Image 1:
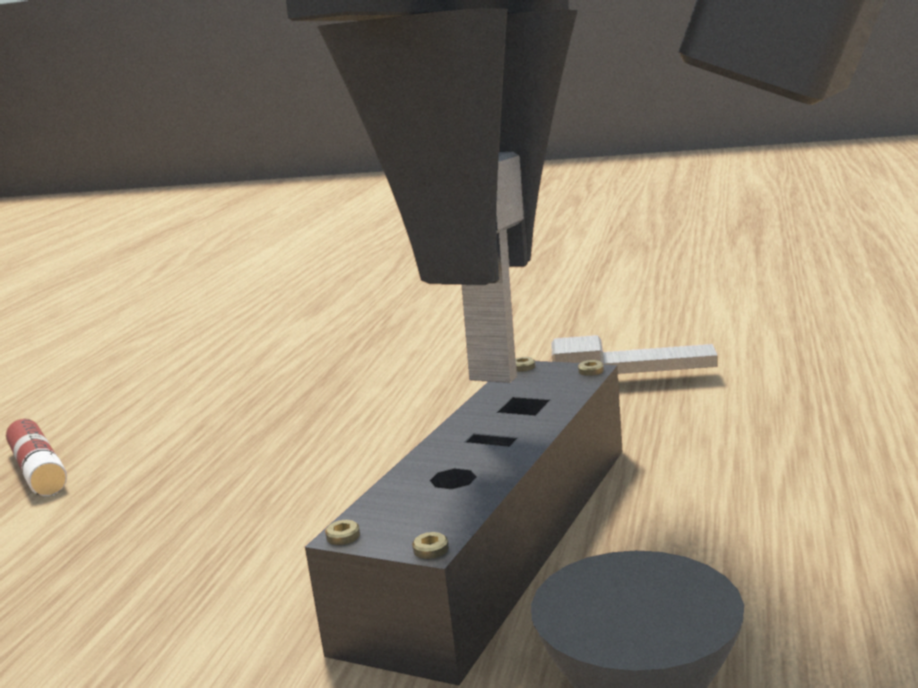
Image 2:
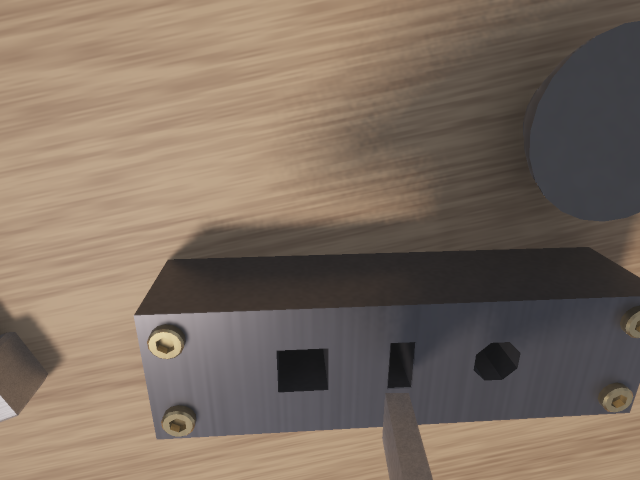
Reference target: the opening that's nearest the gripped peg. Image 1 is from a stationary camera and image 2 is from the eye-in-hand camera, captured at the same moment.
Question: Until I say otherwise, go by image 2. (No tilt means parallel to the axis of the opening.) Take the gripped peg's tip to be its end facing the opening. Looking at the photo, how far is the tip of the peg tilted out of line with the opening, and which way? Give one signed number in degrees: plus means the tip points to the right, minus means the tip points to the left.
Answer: 3.5°

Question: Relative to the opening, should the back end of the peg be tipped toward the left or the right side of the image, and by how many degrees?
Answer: Toward the right side, 3.5 degrees

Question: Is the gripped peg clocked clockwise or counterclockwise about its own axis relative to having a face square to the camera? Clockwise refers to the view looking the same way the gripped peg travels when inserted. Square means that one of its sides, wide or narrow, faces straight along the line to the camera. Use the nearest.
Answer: clockwise
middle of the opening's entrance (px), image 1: [490, 439]
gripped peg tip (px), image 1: [493, 379]
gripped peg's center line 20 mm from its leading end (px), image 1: [486, 294]
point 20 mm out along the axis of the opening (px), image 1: [482, 358]
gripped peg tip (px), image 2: [394, 415]
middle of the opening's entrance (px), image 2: [401, 366]
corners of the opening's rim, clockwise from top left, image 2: [391, 343], [415, 342], [411, 387], [387, 388]
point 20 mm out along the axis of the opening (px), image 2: [431, 444]
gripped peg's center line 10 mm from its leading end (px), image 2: [405, 463]
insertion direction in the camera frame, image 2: [-0.07, -0.37, 0.93]
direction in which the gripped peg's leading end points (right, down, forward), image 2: [-0.01, -0.38, 0.93]
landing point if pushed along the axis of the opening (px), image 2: [380, 367]
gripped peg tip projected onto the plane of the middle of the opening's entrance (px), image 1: [498, 432]

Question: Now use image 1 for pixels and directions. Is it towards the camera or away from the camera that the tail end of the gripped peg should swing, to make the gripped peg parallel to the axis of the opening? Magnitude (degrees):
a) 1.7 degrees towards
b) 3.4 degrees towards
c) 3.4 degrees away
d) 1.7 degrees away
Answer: b

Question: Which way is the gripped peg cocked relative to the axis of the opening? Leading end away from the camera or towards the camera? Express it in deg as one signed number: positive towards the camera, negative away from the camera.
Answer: 3.4
